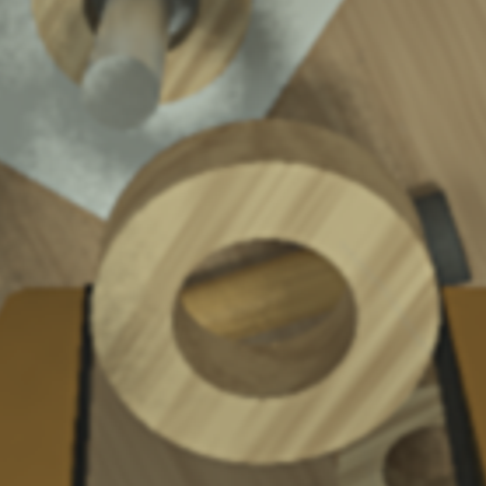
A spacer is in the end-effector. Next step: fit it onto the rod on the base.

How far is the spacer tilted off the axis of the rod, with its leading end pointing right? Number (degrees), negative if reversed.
-2

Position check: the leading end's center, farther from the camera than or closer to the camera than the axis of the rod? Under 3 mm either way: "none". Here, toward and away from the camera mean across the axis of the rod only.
none

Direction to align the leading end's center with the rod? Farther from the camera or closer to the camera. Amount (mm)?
Closer, 2.3 mm
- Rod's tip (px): (121, 93)
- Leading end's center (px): (261, 268)
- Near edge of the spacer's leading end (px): (280, 118)
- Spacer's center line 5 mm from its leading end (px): (262, 294)
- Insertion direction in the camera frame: [0.04, -0.44, 0.90]
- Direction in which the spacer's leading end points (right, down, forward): [0.02, -0.49, 0.87]
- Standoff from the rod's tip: 40.0 mm
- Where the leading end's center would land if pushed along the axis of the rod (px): (257, 124)
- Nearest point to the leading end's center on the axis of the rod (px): (91, 230)
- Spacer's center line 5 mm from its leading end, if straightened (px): (261, 291)
